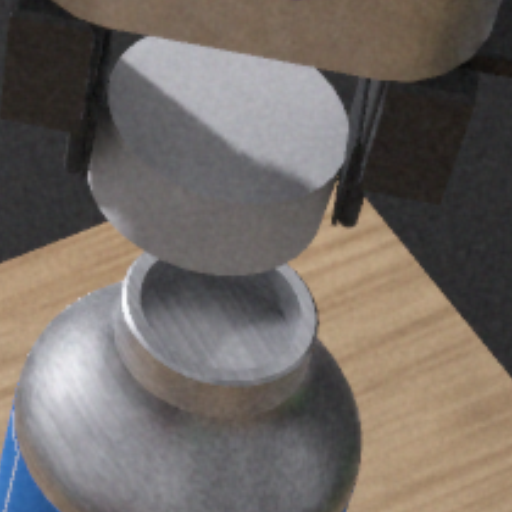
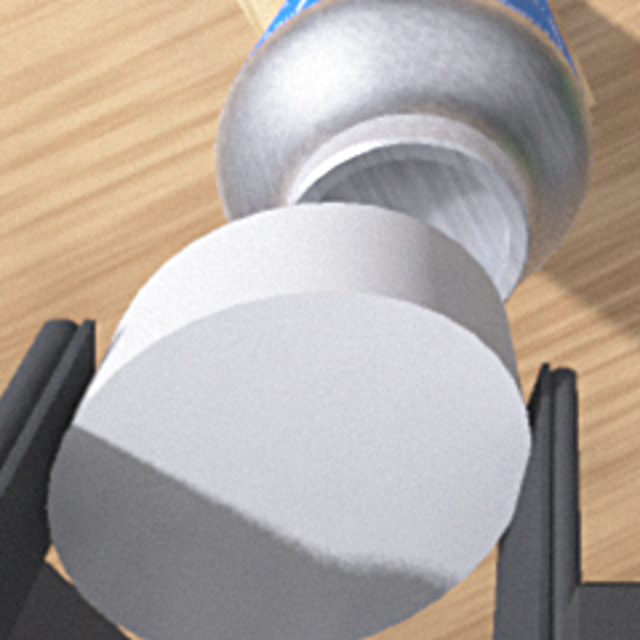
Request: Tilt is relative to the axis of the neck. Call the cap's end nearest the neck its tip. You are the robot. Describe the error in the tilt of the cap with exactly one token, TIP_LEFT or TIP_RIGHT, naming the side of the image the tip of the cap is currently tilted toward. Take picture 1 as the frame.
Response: TIP_LEFT
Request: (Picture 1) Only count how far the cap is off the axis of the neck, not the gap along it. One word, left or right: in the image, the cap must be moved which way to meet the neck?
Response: right
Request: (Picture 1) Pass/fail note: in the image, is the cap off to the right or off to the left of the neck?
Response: Off to the left
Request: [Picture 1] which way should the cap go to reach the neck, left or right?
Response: right
